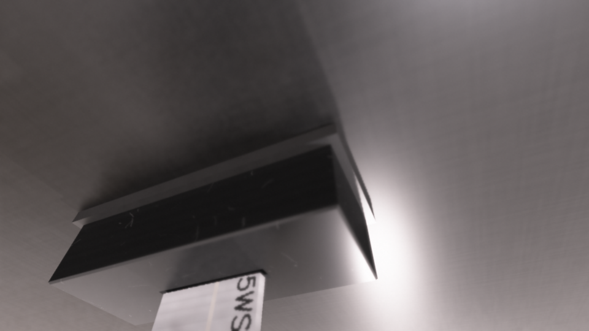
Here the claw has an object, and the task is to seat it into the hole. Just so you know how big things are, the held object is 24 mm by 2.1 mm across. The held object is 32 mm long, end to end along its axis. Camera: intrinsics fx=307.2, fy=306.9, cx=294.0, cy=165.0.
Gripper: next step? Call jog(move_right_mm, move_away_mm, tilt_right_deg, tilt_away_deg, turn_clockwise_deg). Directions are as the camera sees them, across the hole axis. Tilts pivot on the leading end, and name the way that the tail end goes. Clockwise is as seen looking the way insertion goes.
jog(0.1, 0.2, 0, 0, 0)
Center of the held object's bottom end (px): (212, 285)
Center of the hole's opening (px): (213, 285)
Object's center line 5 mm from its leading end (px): (207, 309)
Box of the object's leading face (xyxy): [163, 272, 265, 296]
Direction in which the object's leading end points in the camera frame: [0.01, -0.68, 0.73]
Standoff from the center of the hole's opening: 0 mm
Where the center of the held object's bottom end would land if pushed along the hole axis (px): (212, 284)
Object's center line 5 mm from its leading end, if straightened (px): (207, 309)
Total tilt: 0°
